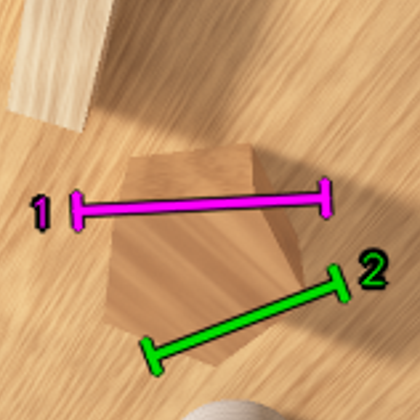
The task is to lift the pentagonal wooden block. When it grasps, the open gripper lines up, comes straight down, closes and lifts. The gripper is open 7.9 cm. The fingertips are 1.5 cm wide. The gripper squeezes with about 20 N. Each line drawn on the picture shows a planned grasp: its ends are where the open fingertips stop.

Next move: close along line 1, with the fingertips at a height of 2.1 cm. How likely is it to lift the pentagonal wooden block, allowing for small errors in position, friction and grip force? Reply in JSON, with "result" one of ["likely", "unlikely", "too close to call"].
{"result": "likely"}
